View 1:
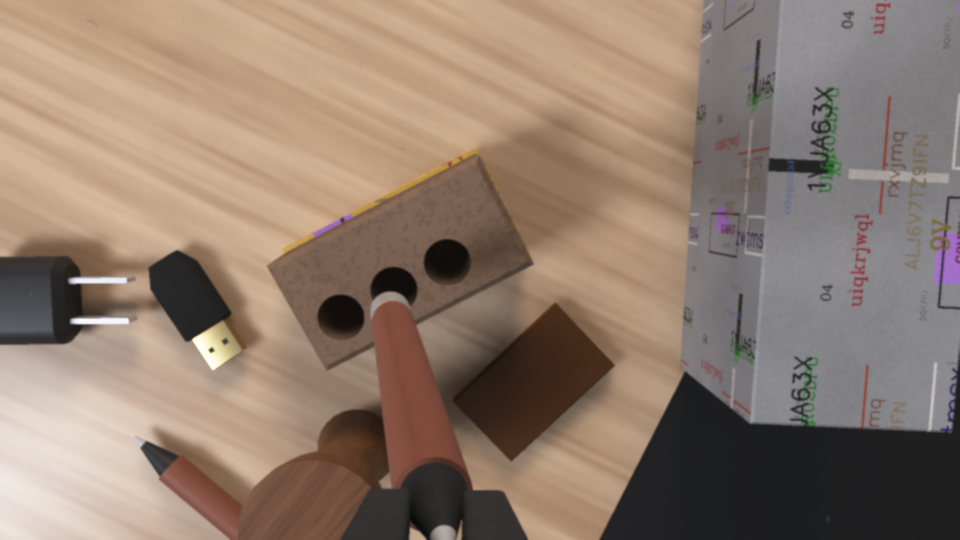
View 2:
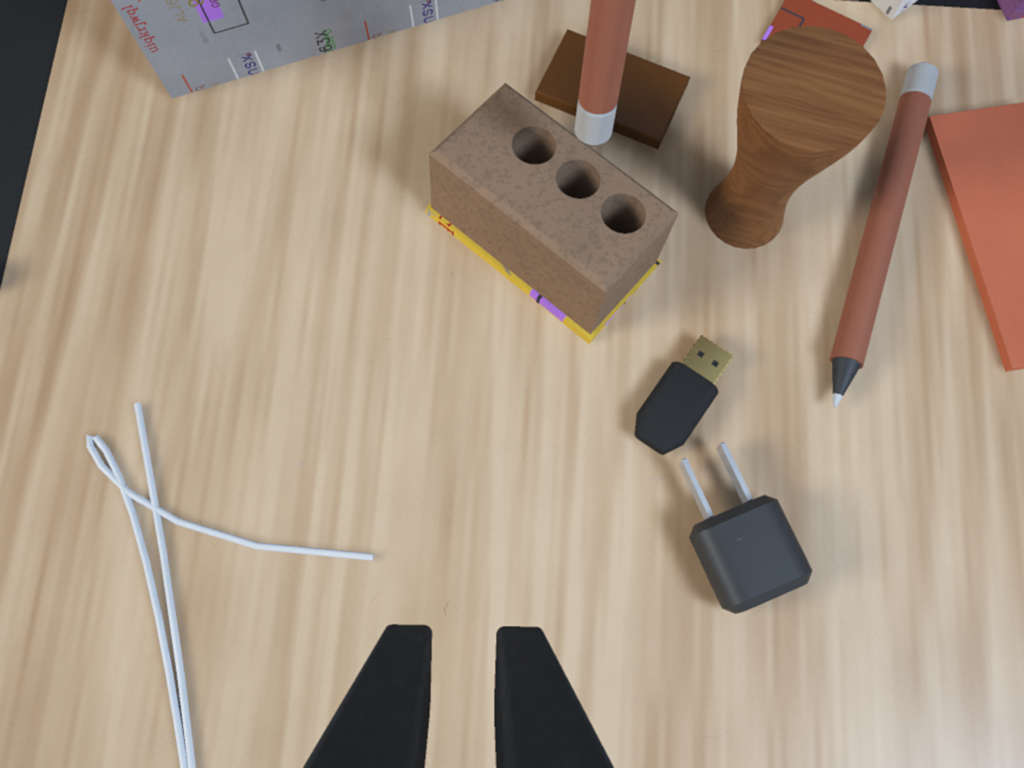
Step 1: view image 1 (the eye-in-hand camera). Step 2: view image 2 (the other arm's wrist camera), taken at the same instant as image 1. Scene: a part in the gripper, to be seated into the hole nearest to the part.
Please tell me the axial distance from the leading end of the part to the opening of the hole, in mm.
21.9
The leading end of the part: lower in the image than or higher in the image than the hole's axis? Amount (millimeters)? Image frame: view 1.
1.4 mm lower
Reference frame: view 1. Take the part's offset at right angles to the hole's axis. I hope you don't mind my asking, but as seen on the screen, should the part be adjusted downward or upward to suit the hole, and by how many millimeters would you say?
Upward, 1.4 mm
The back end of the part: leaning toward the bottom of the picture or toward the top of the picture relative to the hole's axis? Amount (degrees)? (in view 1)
0°
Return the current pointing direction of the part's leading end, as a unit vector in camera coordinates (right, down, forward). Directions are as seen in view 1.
[-0.16, -0.16, 0.97]
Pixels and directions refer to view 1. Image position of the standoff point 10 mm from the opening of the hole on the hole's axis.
(391, 296)
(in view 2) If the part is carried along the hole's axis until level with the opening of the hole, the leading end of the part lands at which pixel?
(581, 176)
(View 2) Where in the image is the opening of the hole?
(578, 179)
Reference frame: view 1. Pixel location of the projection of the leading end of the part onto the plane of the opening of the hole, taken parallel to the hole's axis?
(395, 294)
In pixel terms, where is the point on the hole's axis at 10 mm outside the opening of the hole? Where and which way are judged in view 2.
(582, 159)
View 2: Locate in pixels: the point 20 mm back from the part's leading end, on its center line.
(601, 78)
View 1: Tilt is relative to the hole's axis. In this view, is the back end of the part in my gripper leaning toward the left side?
No
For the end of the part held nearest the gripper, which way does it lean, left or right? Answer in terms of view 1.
right
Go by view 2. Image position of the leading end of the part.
(592, 132)
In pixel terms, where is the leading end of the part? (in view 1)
(390, 310)
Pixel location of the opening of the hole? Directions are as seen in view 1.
(394, 289)
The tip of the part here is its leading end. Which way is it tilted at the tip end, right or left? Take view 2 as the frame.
right
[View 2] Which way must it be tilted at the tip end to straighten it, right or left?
left
